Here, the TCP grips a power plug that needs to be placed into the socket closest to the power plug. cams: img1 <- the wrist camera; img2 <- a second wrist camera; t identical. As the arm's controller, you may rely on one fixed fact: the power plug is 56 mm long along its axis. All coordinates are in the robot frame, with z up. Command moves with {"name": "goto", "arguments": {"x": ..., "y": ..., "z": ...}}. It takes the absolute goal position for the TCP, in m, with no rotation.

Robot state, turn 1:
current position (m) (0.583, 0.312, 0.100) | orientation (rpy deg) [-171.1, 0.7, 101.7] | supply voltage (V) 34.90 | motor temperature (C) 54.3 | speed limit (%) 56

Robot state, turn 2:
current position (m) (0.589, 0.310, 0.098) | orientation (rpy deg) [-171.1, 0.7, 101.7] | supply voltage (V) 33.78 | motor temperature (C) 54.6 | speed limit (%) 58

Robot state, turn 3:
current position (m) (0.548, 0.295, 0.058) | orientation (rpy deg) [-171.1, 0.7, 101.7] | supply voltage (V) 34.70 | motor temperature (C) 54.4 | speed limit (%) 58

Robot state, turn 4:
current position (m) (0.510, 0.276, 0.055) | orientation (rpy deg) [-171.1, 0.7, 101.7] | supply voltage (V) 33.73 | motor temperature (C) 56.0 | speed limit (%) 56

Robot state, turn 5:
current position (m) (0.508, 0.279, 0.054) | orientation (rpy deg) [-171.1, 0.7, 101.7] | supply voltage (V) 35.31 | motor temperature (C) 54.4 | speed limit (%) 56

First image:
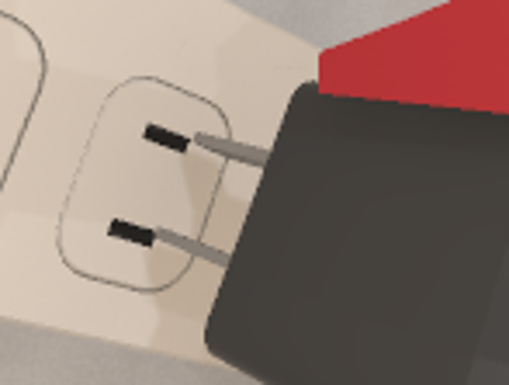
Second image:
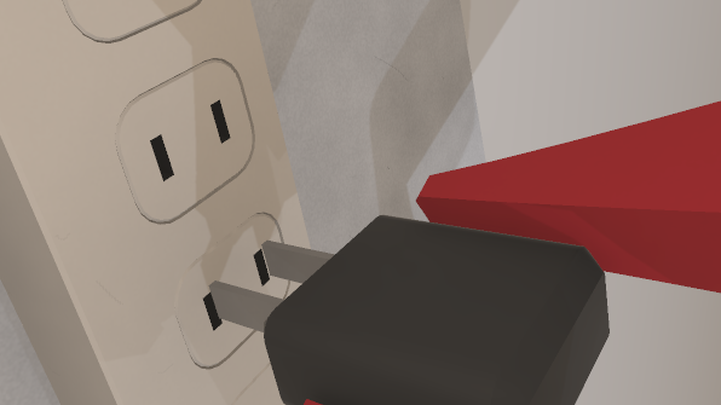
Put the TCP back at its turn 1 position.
{"name": "goto", "arguments": {"x": 0.583, "y": 0.312, "z": 0.100}}
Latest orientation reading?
[-171.1, 0.7, 101.7]
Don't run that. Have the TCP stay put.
{"name": "goto", "arguments": {"x": 0.508, "y": 0.279, "z": 0.054}}
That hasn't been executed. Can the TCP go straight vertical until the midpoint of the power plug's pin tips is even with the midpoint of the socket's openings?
{"name": "goto", "arguments": {"x": 0.508, "y": 0.279, "z": 0.051}}
